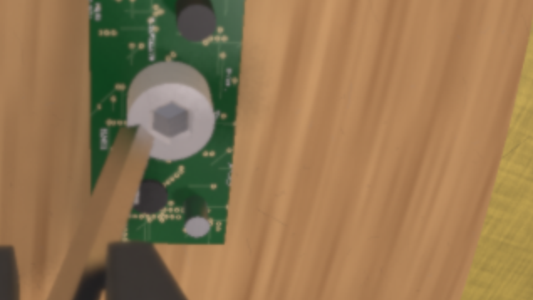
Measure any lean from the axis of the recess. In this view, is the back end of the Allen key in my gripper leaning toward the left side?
Yes
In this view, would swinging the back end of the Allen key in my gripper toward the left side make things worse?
Yes
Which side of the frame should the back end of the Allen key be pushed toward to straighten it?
Right
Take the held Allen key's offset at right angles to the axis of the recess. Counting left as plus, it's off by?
6.0 mm
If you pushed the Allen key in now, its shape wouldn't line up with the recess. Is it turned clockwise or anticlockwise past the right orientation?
It's turned clockwise past it.
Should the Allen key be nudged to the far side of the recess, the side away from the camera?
Yes
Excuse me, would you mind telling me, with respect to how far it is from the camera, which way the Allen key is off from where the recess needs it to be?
Too near the camera
